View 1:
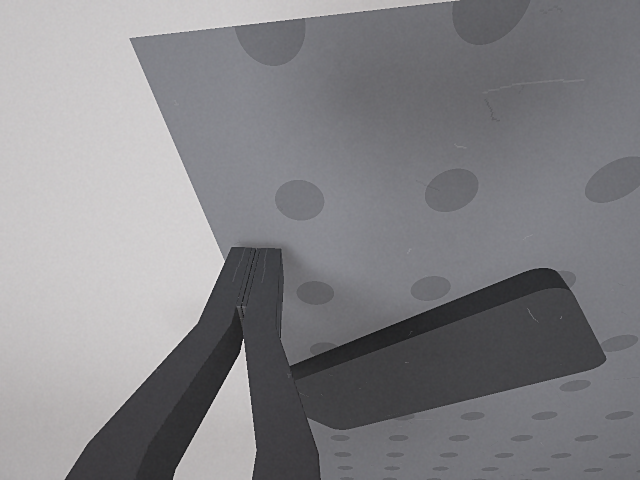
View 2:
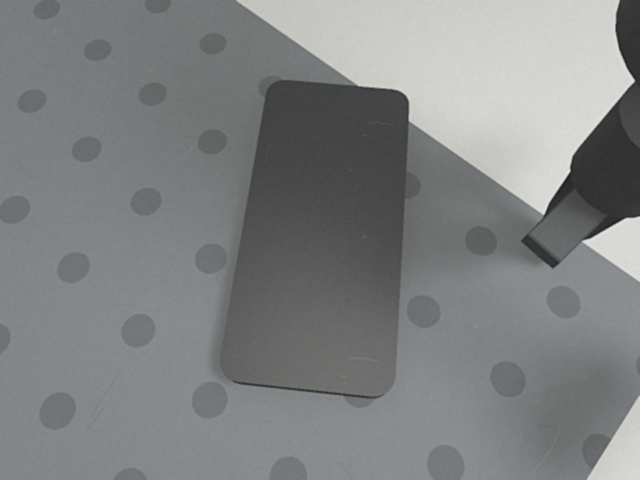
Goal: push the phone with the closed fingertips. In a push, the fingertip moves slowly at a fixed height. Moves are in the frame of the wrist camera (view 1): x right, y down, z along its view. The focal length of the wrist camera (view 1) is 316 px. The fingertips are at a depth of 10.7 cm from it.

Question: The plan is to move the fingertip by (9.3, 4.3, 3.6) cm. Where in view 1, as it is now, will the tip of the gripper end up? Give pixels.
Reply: (480, 353)

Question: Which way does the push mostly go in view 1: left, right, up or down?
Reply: right

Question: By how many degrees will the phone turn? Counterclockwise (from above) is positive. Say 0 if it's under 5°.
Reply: -32

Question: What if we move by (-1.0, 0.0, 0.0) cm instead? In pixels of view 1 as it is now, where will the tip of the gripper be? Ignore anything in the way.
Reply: (230, 263)

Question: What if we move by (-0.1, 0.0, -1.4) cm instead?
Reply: (246, 267)
